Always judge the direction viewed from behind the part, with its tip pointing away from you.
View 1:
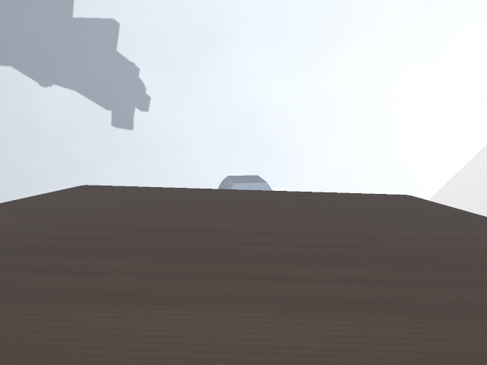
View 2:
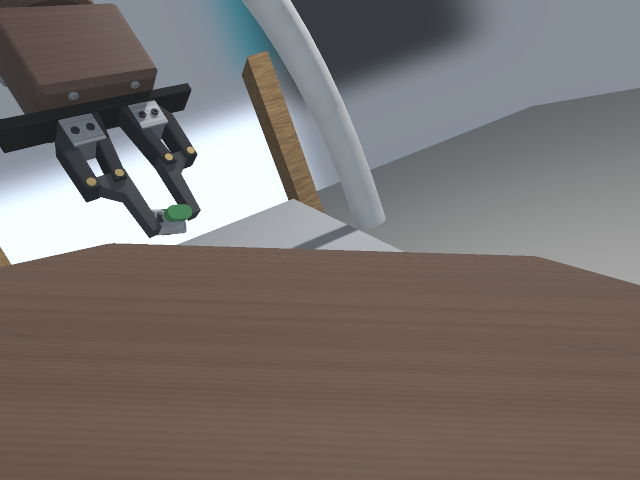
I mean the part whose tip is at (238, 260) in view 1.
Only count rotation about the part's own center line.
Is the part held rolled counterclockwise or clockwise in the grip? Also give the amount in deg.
Counterclockwise, 21°
